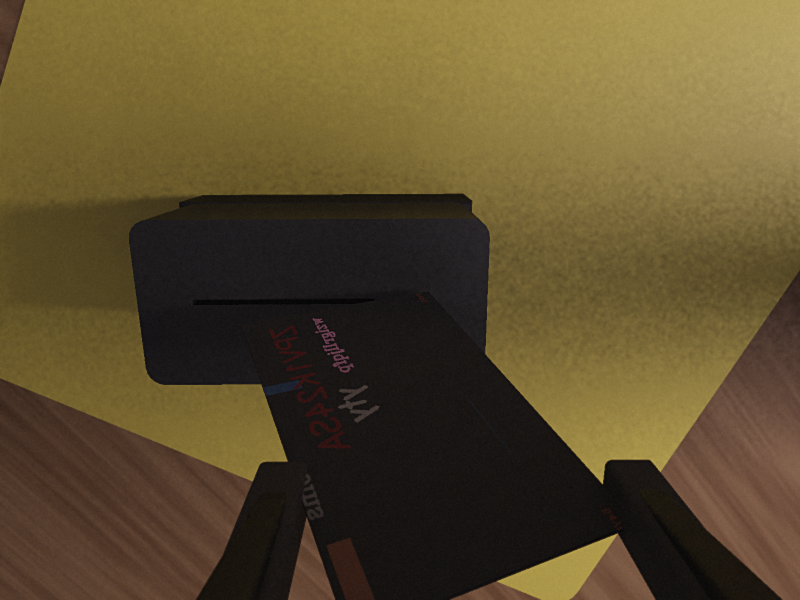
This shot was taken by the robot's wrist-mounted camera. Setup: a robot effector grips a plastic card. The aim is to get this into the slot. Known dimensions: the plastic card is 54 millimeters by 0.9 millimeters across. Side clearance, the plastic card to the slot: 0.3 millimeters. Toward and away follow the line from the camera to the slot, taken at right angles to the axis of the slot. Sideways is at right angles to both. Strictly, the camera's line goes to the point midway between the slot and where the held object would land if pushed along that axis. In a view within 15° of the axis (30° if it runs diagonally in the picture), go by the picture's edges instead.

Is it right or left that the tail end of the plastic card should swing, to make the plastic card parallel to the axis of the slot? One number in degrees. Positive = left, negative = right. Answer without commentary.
27.5
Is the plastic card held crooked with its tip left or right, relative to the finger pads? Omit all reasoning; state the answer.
Left
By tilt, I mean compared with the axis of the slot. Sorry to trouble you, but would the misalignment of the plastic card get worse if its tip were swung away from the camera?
No
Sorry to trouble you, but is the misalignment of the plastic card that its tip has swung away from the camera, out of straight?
No
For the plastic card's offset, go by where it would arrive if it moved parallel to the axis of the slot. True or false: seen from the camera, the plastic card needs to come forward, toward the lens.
False
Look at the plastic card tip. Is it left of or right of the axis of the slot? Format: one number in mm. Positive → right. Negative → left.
15.2
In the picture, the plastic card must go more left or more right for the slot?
More left
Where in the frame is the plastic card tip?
x=340, y=307
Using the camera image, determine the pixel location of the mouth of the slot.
x=283, y=302
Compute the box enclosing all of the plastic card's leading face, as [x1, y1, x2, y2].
[246, 291, 424, 324]
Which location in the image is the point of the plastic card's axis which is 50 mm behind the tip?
x=415, y=427
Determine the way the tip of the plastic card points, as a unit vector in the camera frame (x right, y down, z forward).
[-0.39, -0.49, 0.78]
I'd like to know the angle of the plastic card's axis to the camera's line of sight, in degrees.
36.2°
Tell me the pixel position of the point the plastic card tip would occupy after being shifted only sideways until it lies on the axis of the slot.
x=273, y=316
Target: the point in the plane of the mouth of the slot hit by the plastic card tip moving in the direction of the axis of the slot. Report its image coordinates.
x=344, y=294
